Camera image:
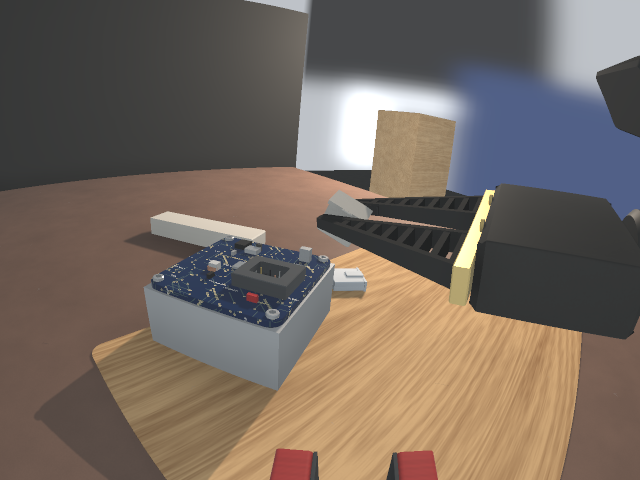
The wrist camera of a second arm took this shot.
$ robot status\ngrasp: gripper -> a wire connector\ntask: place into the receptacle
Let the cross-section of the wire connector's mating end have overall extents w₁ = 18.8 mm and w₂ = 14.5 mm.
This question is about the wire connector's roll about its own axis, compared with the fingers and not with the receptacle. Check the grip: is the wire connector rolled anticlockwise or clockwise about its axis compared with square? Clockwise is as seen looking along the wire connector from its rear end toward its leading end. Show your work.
Across its leading end, its midline runs from (321, 222) to (352, 241)
Square in the fingers, that would run from (322, 221) to (350, 243)
So it's rolled about 11° anticlockwise
Answer: anticlockwise
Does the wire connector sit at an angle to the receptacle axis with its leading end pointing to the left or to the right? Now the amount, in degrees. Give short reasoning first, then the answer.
Leading end at (336, 232)
10 mm back along its center line: (345, 217)
If it were straight, that would be at (338, 213)
The difference has a component of 6.3 px to the right
At about 1.99 px/mm, that's 6.3 / 1.99 = 3.2 mm
Its rear end leans asin(3.2 / 10) = 19° that way, so its leading end points to the left
Answer: left, 19°
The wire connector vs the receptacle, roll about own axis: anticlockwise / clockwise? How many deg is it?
anticlockwise, 1°
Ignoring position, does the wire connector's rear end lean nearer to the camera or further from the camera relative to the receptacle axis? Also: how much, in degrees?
nearer, 18°
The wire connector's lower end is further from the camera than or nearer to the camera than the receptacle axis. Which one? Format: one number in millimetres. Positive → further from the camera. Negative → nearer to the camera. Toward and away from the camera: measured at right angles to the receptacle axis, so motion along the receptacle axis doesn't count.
-9.1
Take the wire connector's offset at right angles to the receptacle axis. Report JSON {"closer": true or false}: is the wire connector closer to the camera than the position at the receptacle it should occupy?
{"closer": true}
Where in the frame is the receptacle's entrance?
(269, 269)
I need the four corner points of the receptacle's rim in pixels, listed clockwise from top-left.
(248, 270), (260, 261), (290, 268), (279, 278)
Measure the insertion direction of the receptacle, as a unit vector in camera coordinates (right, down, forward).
[-0.08, 0.94, 0.34]
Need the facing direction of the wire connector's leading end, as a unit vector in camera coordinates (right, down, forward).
[-0.40, 0.72, 0.57]
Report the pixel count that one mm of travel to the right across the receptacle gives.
1.8
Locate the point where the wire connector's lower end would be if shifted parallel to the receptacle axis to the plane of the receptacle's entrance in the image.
(331, 280)
